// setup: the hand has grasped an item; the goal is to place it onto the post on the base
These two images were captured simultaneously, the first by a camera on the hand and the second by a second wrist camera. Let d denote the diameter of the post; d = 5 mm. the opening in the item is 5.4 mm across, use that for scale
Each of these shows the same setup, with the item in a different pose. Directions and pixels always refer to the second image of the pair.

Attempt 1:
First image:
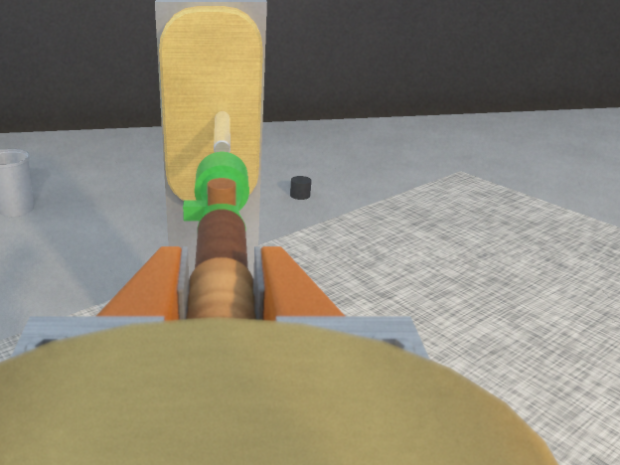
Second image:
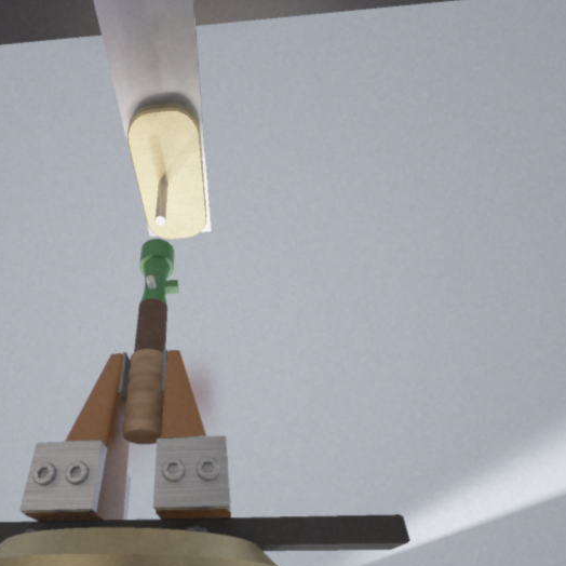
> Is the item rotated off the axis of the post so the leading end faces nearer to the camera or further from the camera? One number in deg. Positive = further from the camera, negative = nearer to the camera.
0
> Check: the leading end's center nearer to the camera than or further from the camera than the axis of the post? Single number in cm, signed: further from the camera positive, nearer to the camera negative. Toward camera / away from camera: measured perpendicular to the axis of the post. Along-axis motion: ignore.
0.00
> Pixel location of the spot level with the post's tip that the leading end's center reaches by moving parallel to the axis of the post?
[160, 220]
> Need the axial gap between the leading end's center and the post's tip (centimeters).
2.05 cm

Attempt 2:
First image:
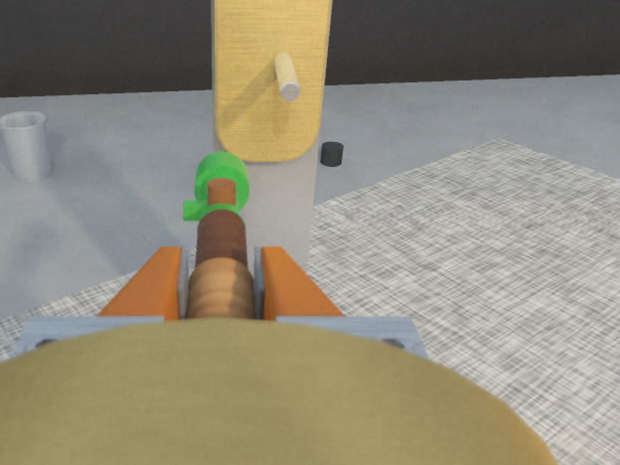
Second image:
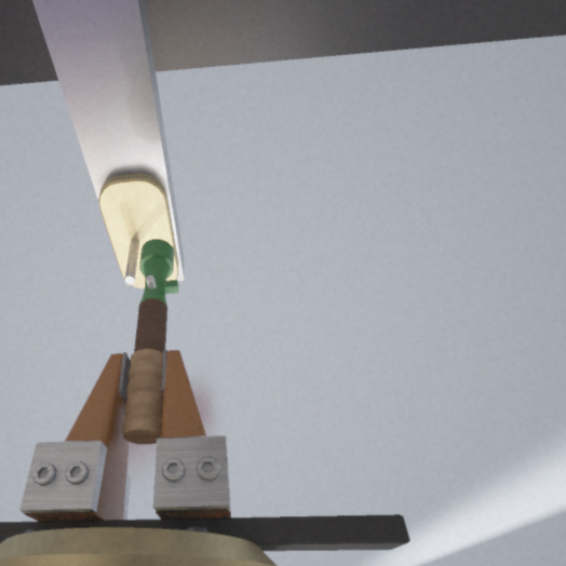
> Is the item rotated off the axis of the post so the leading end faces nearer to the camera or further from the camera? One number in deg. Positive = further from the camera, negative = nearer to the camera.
-2
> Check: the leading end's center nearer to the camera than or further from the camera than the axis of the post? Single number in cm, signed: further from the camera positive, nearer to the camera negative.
-2.41
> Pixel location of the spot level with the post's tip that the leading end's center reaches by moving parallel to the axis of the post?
[158, 241]
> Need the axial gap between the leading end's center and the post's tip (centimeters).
0.72 cm

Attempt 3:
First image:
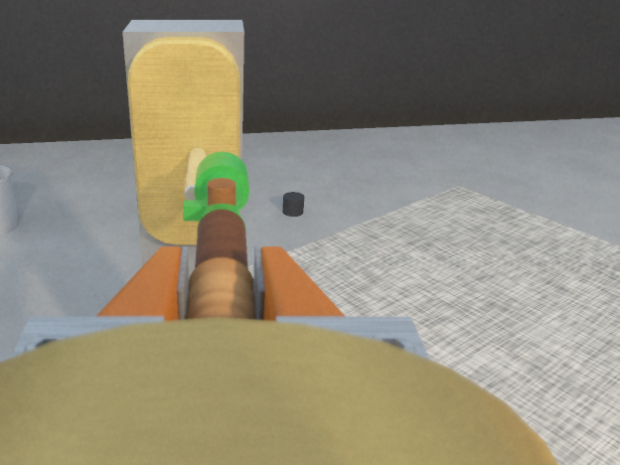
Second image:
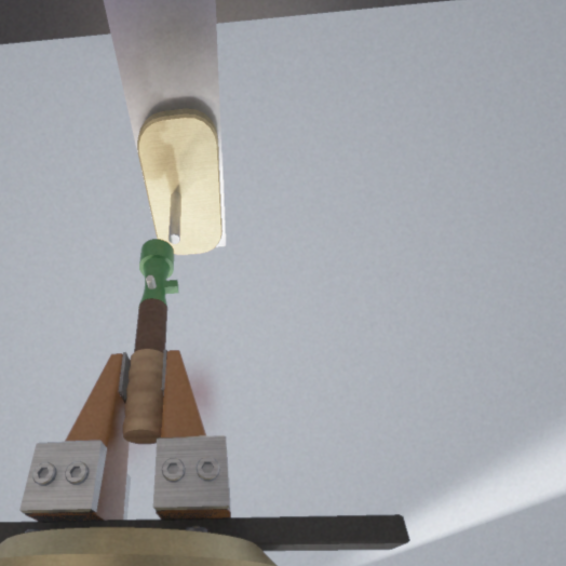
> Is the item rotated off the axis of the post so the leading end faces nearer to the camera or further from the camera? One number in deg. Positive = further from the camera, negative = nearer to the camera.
0
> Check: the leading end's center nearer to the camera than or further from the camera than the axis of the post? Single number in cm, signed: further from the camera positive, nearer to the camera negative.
0.67
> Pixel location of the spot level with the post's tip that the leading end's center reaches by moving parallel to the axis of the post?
[157, 251]
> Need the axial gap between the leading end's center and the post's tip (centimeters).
0.01 cm

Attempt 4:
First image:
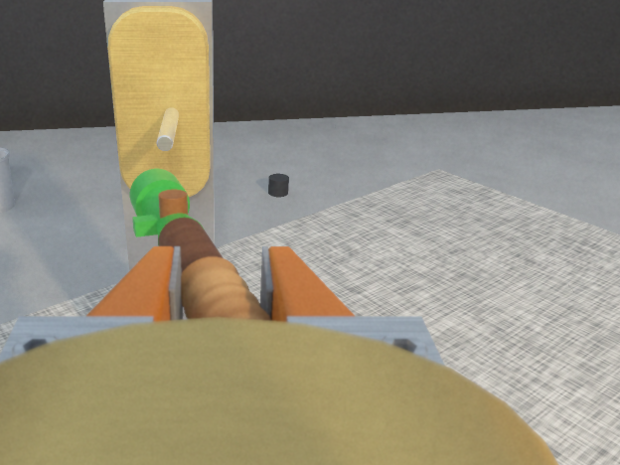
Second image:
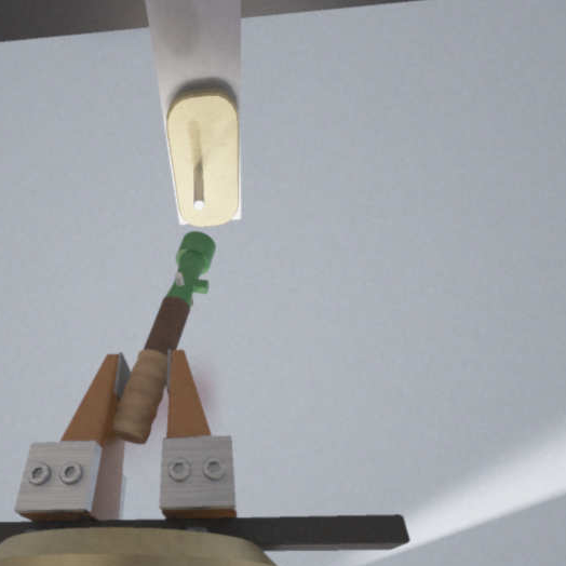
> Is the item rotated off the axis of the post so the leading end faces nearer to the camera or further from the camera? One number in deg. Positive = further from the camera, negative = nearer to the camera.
-6
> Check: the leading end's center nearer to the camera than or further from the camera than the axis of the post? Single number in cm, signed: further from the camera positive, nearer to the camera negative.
-0.29
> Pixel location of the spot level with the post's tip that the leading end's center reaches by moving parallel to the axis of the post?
[198, 199]
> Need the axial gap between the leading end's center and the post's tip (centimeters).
3.02 cm

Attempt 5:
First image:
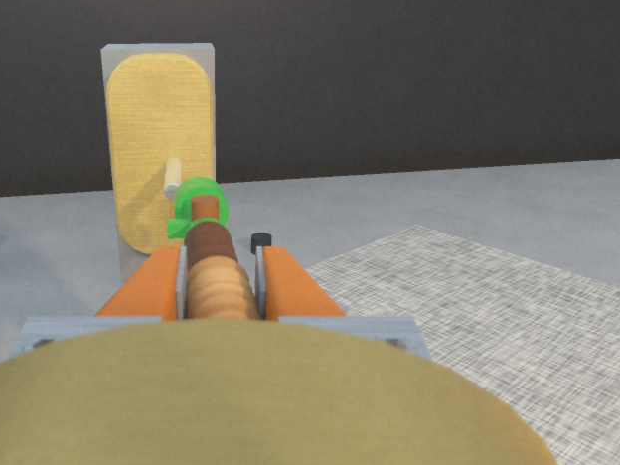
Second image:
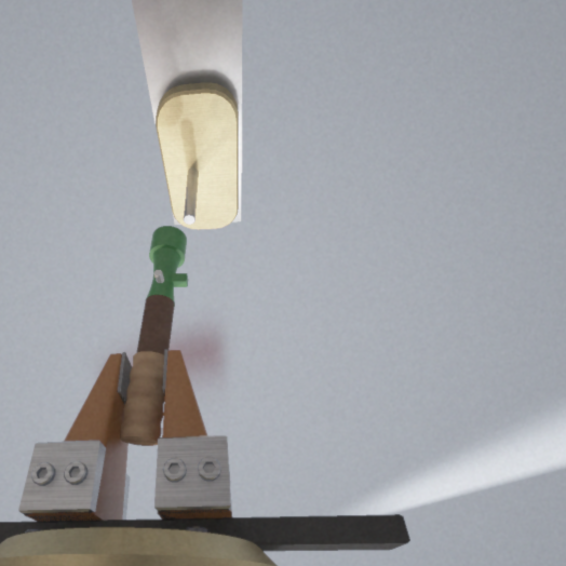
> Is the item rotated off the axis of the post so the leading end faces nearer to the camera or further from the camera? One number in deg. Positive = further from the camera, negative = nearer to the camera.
-1
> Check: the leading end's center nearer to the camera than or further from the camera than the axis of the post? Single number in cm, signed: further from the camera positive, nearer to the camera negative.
0.18
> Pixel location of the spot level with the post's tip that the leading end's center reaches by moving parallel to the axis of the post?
[171, 221]
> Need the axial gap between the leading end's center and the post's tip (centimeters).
0.94 cm

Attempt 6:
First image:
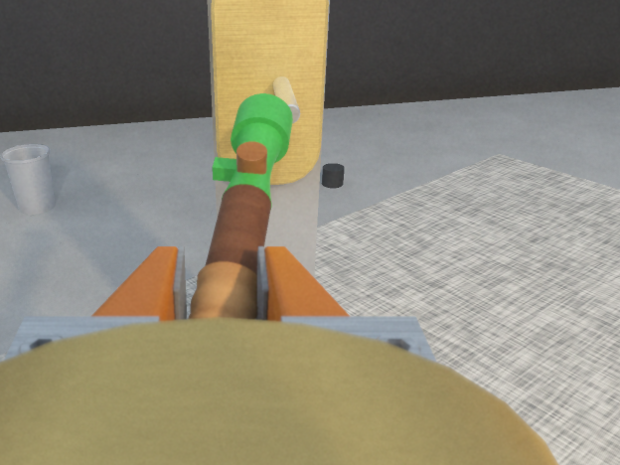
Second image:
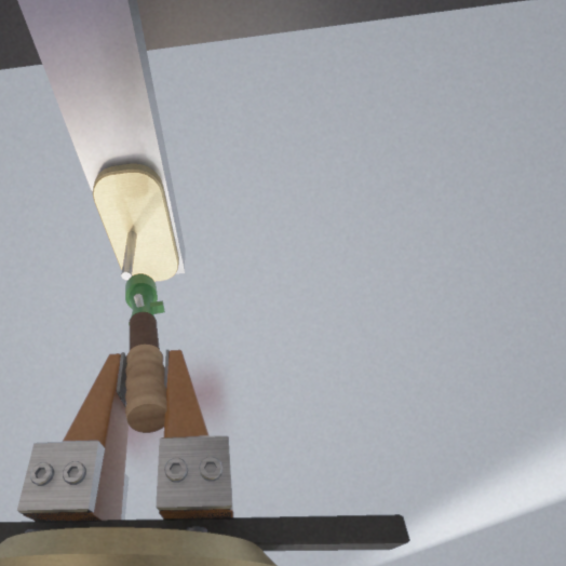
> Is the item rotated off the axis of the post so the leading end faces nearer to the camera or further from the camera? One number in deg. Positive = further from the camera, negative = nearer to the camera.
20
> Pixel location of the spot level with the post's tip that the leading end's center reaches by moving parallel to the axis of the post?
[142, 277]
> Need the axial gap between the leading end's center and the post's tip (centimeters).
0.66 cm
